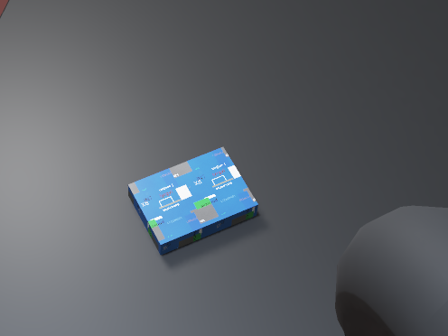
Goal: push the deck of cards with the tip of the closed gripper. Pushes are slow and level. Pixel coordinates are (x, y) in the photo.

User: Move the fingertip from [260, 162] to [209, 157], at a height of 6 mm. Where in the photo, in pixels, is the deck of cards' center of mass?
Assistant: [192, 200]

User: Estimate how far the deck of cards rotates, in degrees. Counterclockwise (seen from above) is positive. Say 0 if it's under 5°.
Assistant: 20
